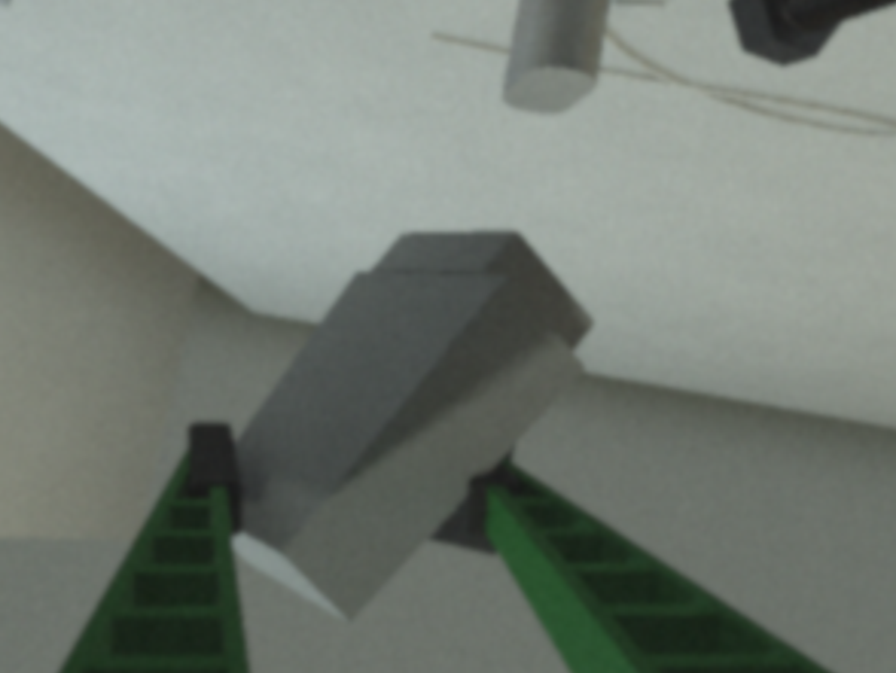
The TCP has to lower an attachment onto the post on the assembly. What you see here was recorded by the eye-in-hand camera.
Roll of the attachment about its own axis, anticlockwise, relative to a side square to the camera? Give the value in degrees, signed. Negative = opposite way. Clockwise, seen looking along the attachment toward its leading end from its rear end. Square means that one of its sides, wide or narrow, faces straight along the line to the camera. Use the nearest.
-29

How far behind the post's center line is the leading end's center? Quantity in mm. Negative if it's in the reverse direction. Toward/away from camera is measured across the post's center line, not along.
-3.1

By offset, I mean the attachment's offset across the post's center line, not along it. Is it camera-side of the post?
Yes.

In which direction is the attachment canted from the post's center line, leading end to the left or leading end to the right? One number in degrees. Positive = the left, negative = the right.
-25

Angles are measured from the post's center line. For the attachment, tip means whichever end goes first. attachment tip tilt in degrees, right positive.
25

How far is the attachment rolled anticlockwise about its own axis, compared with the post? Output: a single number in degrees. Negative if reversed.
-22

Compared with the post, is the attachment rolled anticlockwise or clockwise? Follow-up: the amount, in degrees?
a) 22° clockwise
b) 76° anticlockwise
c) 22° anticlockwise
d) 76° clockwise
a

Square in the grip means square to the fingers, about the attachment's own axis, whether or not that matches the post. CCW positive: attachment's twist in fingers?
-29°

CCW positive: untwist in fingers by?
+29°

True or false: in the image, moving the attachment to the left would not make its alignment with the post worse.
False

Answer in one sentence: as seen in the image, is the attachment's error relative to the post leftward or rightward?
Its error is leftward.

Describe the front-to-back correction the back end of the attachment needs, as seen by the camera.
Leaning away from the camera

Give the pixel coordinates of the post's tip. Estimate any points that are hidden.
(547, 91)

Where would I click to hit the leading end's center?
(492, 274)

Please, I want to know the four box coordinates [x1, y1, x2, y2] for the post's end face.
[502, 67, 596, 113]

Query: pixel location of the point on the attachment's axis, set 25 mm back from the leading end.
(394, 397)

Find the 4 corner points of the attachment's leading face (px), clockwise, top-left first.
(399, 231), (518, 228), (599, 324), (471, 313)

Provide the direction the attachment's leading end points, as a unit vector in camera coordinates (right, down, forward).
[0.65, -0.71, 0.27]

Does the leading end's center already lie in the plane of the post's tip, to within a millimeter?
No

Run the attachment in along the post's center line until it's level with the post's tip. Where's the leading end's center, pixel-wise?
(526, 82)
